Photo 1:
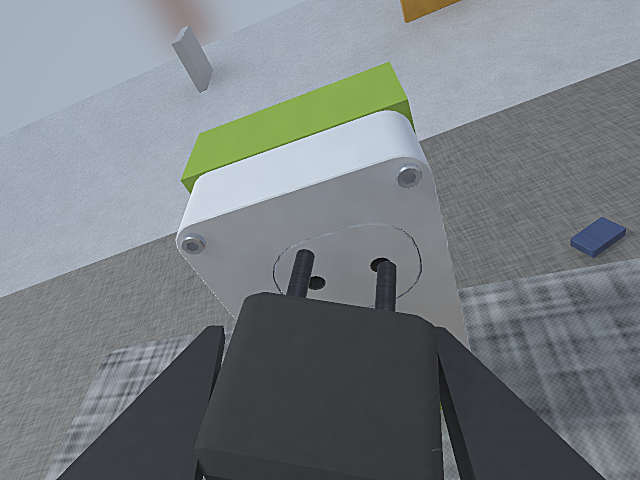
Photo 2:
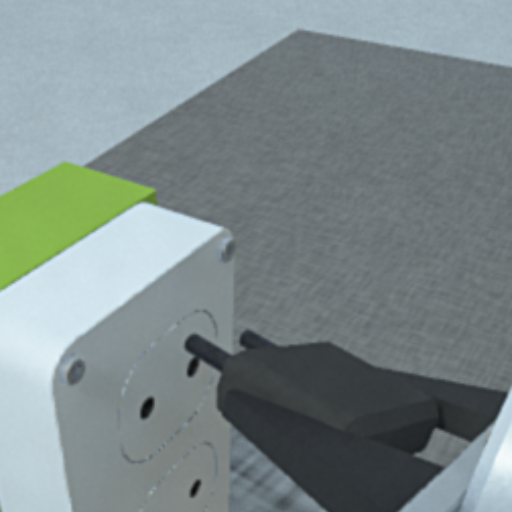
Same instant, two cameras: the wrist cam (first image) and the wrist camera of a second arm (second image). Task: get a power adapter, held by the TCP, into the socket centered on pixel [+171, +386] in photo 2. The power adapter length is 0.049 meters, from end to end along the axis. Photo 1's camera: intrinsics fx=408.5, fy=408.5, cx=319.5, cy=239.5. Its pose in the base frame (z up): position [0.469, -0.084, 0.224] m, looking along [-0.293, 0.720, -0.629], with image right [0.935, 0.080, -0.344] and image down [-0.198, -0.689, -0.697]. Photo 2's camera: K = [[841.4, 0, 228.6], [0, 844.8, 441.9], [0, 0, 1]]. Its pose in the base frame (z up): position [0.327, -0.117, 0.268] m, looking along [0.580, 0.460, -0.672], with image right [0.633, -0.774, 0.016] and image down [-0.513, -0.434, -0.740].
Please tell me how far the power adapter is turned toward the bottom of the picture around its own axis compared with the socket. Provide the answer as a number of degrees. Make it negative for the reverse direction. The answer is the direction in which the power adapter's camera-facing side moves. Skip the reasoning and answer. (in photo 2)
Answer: -23
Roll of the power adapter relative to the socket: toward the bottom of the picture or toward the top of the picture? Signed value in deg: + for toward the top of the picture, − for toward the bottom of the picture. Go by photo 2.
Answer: 23
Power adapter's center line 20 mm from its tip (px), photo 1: [335, 335]
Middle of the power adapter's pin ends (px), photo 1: [346, 259]
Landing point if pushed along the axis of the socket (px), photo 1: [342, 230]
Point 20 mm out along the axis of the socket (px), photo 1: [354, 334]
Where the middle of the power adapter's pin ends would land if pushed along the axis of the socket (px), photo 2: [178, 323]
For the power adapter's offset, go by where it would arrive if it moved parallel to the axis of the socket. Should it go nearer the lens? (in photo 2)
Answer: No
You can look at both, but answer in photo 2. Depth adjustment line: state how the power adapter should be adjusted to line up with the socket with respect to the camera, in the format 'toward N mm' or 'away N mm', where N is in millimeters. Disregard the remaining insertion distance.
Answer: away 7.9 mm
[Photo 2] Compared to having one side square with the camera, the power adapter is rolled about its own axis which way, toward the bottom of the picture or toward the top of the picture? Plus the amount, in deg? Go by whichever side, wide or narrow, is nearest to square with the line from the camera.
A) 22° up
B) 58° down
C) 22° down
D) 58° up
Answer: C
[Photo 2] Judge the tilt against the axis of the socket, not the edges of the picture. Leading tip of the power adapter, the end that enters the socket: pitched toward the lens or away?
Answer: Away
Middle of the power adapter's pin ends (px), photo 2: [218, 339]
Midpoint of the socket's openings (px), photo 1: [347, 274]
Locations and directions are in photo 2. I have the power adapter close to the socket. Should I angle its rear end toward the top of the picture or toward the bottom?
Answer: Top
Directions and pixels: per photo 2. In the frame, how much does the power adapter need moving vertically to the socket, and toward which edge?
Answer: 14.1 mm, toward the bottom edge
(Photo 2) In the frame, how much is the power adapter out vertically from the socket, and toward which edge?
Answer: 14.1 mm, toward the top edge
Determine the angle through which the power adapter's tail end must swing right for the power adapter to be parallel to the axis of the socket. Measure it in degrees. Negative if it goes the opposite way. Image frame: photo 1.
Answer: 11
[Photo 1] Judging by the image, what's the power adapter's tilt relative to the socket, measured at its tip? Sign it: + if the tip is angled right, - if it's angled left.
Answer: 11°
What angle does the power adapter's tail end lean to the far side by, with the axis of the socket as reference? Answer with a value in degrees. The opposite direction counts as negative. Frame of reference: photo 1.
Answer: 3
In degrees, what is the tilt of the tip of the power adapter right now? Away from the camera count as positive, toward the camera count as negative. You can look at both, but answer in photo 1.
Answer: -3°
